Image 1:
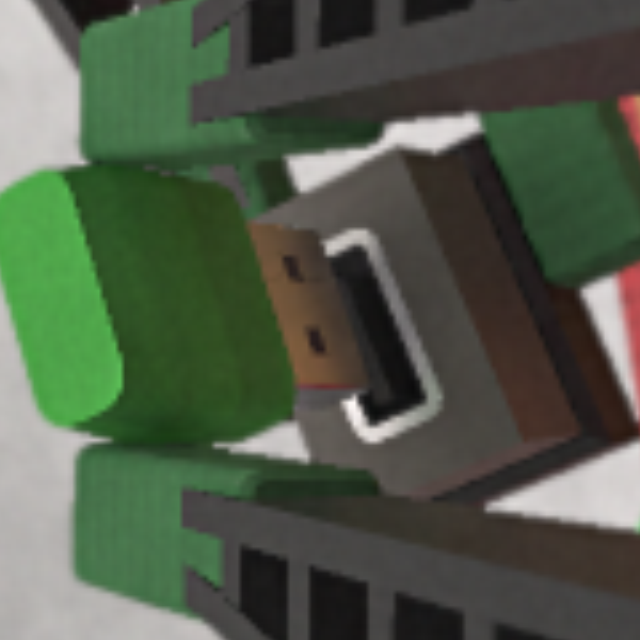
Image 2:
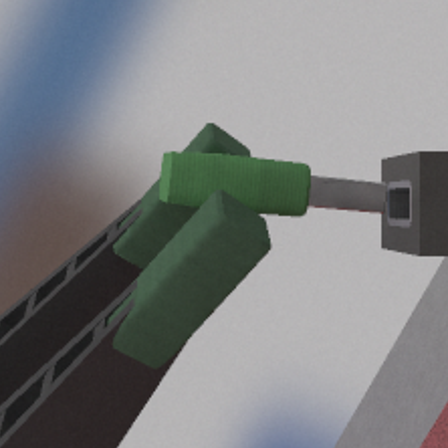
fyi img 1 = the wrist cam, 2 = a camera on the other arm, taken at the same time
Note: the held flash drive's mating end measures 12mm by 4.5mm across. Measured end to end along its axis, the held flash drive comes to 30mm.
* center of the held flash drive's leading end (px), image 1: (320, 320)
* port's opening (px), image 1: (365, 334)
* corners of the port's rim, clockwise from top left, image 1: (303, 270), (362, 240), (429, 402), (369, 429)
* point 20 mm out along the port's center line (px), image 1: (241, 336)
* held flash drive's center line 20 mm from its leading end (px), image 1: (154, 306)
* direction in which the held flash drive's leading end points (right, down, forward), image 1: [0.62, 0.05, 0.79]
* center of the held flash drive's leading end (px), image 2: (373, 197)
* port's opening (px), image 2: (399, 203)
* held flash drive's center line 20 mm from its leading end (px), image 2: (241, 184)
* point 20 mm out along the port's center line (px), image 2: (269, 203)
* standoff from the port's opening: 4.4 mm
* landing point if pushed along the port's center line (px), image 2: (401, 197)
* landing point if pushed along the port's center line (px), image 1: (346, 321)

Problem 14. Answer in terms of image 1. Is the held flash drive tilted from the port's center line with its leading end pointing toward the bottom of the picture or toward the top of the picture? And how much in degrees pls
down, 2.6°

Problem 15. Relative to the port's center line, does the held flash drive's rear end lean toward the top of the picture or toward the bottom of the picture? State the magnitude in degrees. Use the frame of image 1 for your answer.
up, 2.6°

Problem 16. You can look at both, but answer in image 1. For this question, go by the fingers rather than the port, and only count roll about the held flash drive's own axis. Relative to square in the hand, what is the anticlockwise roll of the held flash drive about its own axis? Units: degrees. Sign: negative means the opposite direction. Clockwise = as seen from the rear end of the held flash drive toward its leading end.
23.1

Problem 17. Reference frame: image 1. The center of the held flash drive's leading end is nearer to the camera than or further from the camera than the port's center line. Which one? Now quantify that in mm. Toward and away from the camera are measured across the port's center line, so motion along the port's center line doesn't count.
further, 1.5 mm

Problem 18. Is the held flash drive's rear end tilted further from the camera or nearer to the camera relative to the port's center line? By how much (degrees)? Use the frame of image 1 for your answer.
further, 6.9°

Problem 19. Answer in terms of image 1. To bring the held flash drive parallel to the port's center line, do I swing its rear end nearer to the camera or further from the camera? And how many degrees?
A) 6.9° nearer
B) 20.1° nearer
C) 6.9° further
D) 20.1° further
A
